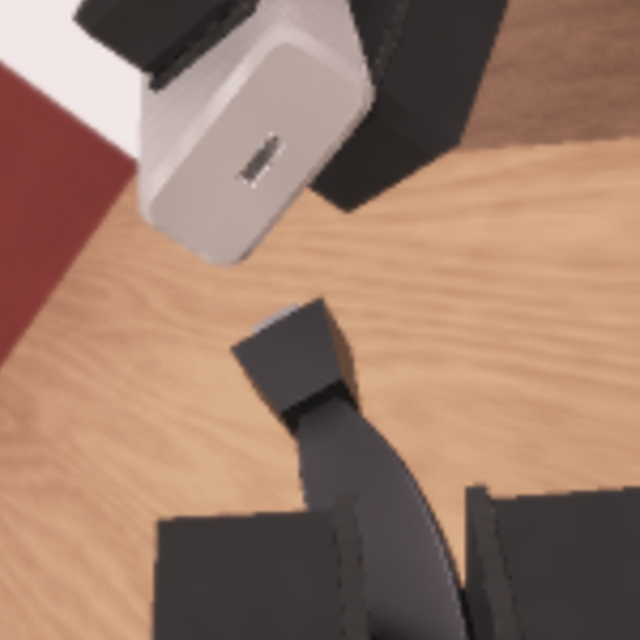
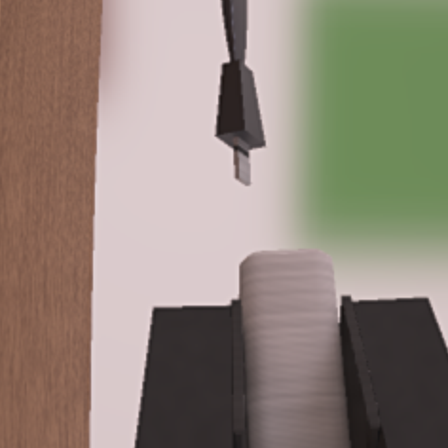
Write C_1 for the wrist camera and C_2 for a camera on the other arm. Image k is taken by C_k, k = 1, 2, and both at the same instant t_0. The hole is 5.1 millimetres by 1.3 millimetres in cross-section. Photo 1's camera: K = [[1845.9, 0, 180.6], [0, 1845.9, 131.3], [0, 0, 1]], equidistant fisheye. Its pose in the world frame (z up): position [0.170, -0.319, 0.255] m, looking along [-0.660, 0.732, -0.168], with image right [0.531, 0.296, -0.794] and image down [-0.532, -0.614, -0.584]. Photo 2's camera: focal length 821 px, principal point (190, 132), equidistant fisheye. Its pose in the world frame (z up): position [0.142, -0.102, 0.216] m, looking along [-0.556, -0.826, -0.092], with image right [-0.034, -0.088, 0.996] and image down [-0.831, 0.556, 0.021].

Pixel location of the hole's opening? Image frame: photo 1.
(261, 161)
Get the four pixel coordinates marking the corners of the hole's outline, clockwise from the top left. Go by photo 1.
(272, 137), (283, 144), (251, 184), (240, 177)
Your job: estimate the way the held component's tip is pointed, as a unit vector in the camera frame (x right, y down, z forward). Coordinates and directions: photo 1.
[-0.11, -0.25, 0.96]
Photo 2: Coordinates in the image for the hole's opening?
(276, 281)
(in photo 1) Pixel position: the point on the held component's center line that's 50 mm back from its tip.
(406, 594)
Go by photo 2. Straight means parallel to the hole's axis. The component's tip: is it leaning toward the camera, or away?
away
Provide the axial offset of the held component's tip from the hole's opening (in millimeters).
19.7 mm
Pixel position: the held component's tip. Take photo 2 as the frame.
(242, 182)
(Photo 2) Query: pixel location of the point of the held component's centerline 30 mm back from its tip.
(235, 22)
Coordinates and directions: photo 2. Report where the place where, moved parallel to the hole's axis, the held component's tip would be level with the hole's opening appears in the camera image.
(249, 294)
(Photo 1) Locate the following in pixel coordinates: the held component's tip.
(276, 317)
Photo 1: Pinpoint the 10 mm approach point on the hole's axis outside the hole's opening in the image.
(267, 206)
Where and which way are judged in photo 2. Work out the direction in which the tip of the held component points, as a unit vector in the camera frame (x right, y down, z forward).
[0.02, 0.93, -0.38]
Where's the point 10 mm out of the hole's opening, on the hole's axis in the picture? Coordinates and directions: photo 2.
(271, 221)
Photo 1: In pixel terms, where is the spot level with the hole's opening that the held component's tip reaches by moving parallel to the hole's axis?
(264, 217)
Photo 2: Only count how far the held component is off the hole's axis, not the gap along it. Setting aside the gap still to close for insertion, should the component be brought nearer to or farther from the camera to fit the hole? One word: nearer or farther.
nearer
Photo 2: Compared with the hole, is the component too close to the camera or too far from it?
Too far
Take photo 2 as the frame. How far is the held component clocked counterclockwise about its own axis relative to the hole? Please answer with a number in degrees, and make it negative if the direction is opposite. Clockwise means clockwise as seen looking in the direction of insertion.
-26
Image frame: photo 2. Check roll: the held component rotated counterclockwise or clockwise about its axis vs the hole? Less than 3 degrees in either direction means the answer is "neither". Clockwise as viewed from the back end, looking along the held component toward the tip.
Clockwise
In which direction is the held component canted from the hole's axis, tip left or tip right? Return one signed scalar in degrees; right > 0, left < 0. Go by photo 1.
-7
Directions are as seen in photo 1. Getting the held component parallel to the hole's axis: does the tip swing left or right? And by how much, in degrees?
Right, 7 degrees
